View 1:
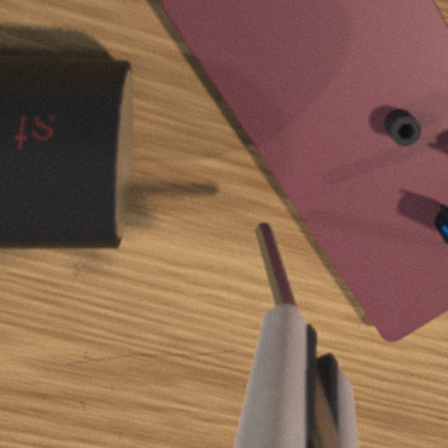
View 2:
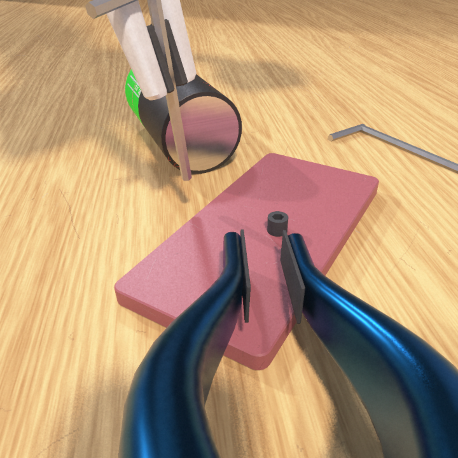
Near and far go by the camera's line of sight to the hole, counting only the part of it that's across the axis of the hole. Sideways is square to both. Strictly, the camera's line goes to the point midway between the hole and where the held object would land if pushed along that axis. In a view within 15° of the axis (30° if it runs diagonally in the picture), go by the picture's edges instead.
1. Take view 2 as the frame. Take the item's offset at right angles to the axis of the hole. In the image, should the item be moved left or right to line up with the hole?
Right
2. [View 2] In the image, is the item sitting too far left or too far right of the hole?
Left
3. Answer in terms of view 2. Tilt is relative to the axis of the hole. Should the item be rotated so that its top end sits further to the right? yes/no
yes
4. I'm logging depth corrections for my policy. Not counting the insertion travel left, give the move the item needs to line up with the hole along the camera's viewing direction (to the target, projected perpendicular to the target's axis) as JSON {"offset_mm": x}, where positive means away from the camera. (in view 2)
{"offset_mm": -17.9}
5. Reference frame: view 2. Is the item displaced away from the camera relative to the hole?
Yes
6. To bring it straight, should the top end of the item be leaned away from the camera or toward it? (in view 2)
Lean it 6 degrees away from the camera.
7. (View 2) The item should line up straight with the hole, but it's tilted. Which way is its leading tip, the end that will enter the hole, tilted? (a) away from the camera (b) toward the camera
a
